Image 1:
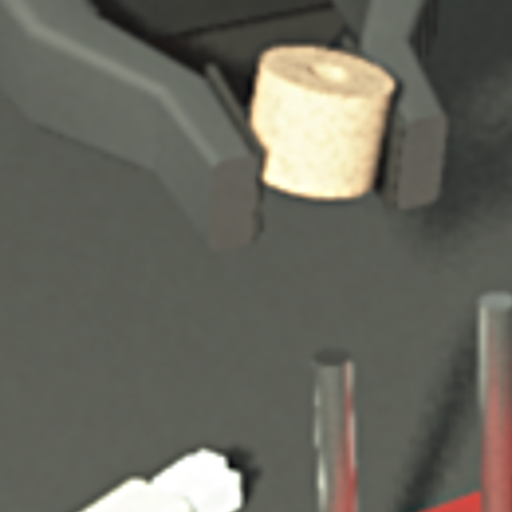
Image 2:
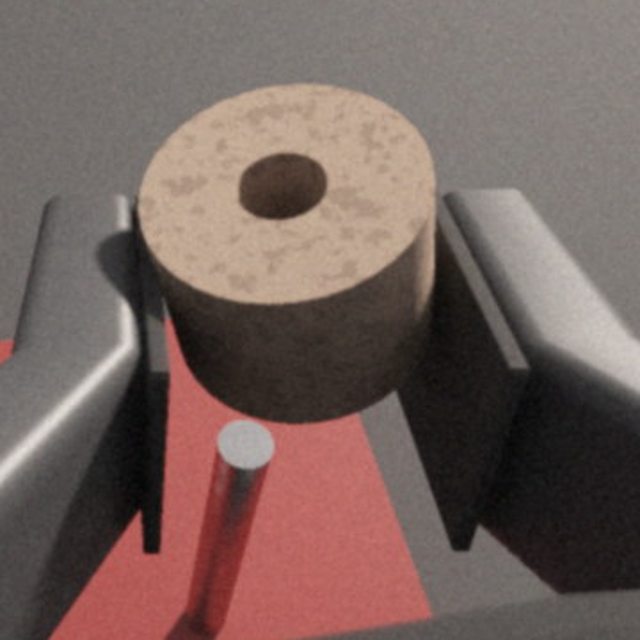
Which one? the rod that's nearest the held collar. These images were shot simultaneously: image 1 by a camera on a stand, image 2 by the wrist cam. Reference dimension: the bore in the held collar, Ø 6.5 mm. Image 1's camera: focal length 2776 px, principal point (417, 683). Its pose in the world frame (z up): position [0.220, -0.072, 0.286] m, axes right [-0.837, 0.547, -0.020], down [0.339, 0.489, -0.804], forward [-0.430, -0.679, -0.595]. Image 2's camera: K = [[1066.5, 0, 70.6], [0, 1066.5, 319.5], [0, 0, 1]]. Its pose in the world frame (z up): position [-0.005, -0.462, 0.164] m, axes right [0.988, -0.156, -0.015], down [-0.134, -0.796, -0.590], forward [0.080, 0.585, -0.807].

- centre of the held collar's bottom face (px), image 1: (308, 171)
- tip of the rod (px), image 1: (332, 357)
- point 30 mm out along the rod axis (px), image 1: (325, 187)
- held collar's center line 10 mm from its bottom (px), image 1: (320, 110)
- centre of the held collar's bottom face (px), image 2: (300, 318)
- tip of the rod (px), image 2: (245, 444)
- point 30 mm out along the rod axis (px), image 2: (286, 270)
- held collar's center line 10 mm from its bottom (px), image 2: (289, 241)
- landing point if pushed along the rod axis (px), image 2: (255, 488)
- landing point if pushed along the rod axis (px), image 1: (317, 342)
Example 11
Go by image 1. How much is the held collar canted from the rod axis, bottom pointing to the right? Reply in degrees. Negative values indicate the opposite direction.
-12.9
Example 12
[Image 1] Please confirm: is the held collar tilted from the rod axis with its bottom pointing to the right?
no
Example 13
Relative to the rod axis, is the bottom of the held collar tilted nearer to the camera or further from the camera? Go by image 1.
nearer
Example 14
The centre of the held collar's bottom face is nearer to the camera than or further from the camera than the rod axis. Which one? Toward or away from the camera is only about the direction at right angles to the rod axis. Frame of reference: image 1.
further
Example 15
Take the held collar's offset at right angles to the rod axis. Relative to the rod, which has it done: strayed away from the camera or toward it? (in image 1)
away
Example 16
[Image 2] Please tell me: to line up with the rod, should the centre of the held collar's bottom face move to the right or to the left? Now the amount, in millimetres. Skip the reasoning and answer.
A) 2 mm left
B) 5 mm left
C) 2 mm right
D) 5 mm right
A
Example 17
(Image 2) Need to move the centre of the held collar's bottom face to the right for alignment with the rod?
no
